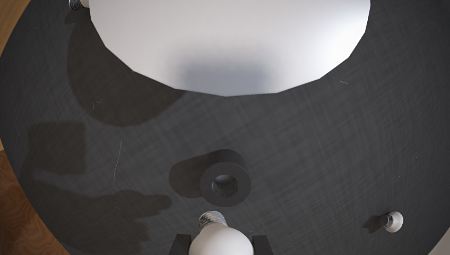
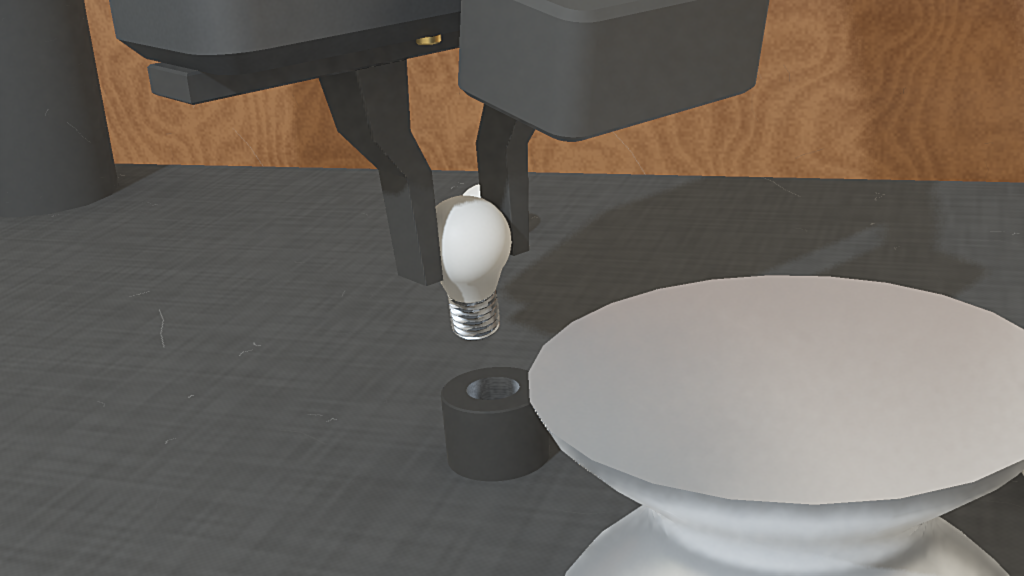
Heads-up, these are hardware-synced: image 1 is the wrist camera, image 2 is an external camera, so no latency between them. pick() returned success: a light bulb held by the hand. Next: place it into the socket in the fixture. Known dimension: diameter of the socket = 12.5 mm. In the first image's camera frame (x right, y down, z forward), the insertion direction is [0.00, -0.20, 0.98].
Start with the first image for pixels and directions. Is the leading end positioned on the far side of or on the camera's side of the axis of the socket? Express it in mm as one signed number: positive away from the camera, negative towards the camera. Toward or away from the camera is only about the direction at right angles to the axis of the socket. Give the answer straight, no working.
13
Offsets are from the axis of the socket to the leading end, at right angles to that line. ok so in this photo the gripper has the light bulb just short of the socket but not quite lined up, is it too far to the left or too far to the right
too far to the left
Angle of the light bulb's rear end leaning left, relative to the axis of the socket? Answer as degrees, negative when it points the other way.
-10.1
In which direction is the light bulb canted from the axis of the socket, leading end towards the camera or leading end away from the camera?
away
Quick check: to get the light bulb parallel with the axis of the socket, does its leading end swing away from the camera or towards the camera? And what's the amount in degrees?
towards, 12.7°
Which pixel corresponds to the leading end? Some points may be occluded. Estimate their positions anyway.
(211, 221)
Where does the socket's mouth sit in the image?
(225, 186)
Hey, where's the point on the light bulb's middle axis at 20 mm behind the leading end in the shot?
(218, 247)
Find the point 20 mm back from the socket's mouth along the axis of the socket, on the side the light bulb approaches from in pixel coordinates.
(225, 213)
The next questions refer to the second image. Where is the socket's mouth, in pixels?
(492, 388)
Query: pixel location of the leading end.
(476, 326)
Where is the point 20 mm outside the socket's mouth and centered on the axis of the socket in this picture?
(485, 309)
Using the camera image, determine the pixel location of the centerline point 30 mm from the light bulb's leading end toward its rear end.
(463, 224)
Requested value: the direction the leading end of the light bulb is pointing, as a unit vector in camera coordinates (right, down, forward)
[0.08, 0.79, 0.60]
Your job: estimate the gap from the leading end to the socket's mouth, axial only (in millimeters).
11 mm
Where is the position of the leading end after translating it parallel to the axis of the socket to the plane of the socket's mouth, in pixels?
(479, 365)
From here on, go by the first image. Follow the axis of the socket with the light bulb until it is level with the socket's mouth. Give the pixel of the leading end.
(212, 207)
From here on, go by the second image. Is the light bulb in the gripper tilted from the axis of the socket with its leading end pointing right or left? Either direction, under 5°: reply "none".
none
